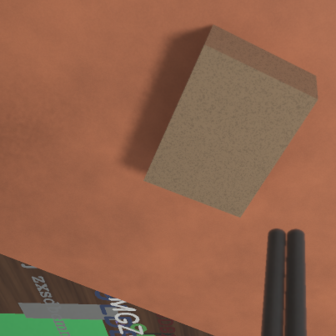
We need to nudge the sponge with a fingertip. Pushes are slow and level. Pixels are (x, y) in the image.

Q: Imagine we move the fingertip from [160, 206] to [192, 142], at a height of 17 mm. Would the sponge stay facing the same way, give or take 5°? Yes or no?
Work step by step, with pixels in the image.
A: In the image, it goes mostly up.
The center of mass is at [227, 129].
The push's line passes left of the center of mass.
Pushing up, left of the center of mass, turns it clockwise.
Answer: No
